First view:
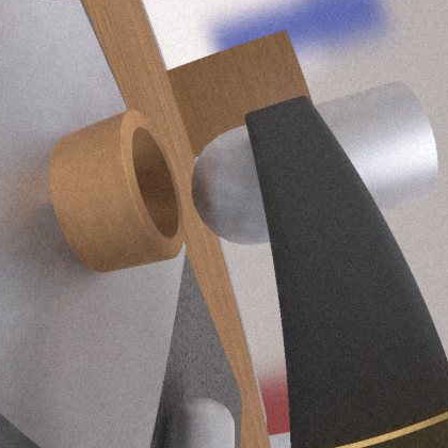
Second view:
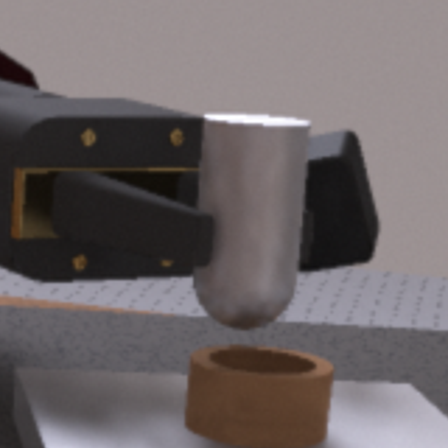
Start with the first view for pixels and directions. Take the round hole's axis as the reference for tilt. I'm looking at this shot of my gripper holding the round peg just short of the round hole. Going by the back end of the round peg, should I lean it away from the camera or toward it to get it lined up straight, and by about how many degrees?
Away from the camera, 2°

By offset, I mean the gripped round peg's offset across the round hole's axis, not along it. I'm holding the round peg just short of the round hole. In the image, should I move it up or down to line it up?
up

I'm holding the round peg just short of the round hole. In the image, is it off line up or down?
down
